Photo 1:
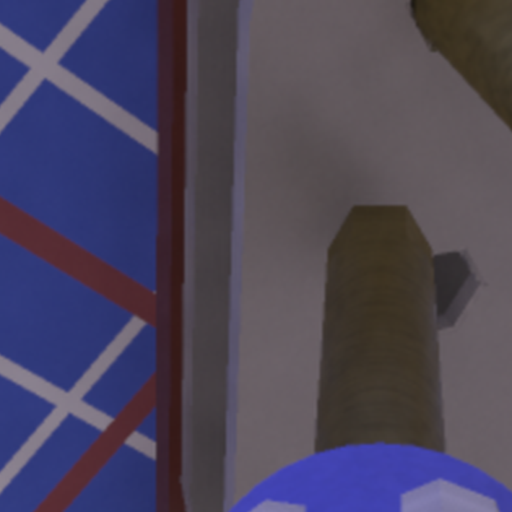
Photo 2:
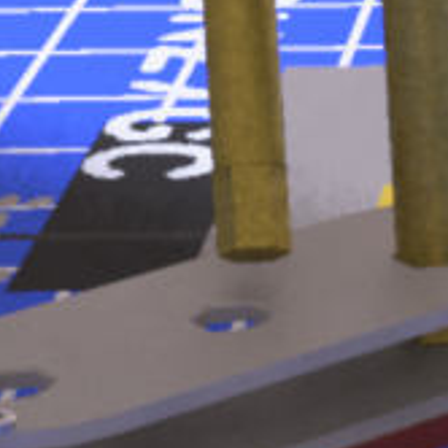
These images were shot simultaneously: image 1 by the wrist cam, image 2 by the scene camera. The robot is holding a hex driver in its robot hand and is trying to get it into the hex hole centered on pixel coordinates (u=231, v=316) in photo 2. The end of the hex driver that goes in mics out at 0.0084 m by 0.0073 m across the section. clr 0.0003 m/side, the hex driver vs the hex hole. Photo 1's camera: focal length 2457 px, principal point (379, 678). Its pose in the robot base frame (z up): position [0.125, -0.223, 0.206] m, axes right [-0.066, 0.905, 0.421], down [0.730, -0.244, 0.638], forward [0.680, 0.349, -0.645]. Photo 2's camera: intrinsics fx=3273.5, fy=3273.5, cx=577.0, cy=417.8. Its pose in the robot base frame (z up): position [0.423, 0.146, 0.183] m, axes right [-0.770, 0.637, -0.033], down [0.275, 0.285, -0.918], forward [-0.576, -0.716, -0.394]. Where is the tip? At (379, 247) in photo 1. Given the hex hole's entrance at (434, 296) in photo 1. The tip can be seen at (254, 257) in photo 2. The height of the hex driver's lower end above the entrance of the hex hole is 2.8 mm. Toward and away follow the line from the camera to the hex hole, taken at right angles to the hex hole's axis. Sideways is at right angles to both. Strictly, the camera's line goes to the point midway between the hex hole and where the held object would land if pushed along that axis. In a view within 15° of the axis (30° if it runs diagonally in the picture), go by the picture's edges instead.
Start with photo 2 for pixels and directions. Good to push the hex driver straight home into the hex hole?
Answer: No. Swing the hex driver's back end 31° closer to the camera, pivoting on its tip. Shift the hex driver 3 mm left and 10 mm closer to the camera. Then push it straight in.
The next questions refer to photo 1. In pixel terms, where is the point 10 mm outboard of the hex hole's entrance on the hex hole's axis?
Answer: (487, 361)
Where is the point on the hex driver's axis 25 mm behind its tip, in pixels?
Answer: (380, 345)
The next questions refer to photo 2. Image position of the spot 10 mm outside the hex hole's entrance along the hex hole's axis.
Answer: (224, 230)
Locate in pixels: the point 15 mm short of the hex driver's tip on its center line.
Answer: (246, 126)
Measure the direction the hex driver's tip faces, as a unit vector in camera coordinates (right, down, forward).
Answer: [0.07, 0.99, -0.13]
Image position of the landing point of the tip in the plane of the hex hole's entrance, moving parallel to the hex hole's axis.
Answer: (256, 281)
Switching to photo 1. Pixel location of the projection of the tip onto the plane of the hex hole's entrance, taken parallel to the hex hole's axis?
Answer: (365, 229)
